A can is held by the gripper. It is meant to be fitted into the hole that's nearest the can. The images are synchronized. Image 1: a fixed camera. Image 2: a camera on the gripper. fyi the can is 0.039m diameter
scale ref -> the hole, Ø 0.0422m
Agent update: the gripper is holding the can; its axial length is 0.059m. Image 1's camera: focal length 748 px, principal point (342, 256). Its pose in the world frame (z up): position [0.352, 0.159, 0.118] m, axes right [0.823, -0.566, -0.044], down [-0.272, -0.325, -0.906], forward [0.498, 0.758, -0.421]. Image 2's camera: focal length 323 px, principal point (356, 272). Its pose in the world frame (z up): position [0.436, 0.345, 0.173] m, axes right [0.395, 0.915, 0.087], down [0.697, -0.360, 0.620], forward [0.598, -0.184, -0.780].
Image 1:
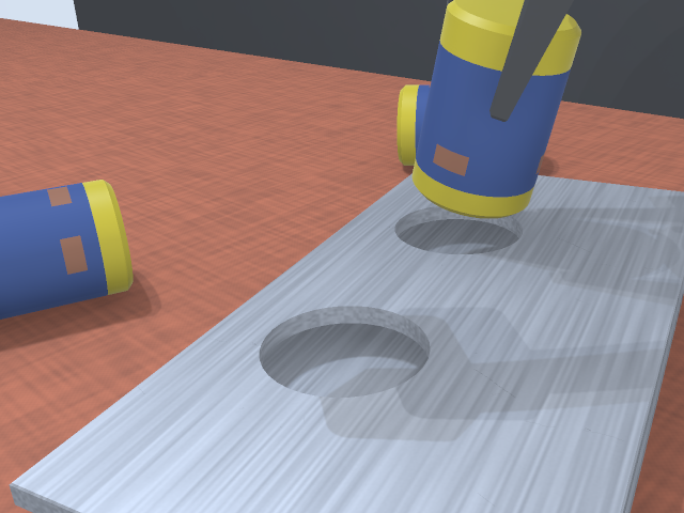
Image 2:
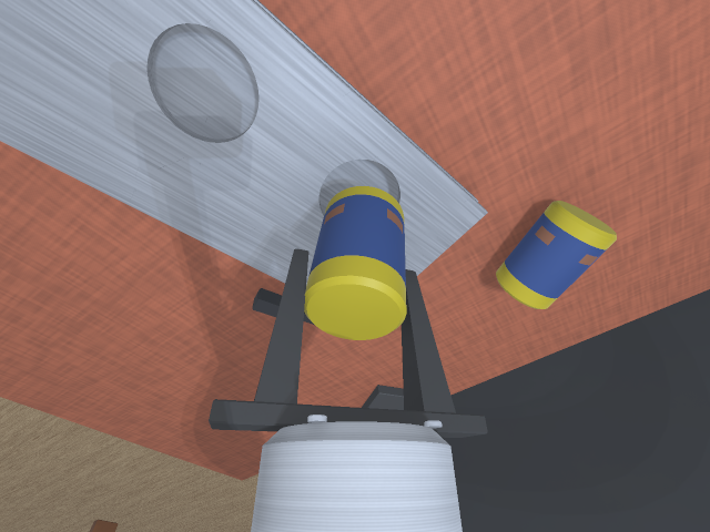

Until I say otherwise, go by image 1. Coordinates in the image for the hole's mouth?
(458, 228)
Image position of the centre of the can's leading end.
(469, 191)
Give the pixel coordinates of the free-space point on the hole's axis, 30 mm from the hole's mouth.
(460, 140)
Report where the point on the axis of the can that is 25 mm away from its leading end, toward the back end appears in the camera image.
(487, 120)
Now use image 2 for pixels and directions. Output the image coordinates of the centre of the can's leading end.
(364, 218)
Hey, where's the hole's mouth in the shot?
(360, 200)
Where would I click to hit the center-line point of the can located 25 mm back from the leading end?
(360, 252)
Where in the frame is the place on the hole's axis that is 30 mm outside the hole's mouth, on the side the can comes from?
(366, 230)
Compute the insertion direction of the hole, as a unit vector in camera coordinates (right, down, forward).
[-0.09, -0.62, 0.78]
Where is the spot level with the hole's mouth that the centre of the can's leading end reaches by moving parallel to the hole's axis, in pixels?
(361, 207)
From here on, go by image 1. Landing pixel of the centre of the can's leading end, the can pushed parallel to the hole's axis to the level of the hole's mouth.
(468, 225)
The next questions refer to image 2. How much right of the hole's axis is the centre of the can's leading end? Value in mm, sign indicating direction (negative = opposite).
0.2
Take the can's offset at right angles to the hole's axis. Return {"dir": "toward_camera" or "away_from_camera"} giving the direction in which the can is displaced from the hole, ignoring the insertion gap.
{"dir": "away_from_camera"}
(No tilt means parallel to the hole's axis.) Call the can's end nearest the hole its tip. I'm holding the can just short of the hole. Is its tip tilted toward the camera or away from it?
Toward the camera.
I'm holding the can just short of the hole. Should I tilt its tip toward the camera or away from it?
Away from the camera.
